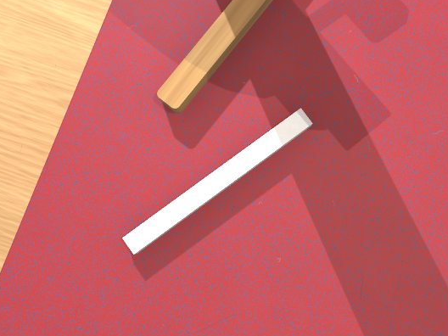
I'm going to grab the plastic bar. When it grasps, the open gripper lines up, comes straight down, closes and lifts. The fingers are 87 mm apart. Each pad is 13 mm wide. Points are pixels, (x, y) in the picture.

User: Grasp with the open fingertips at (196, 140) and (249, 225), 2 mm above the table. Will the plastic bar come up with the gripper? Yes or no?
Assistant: Yes
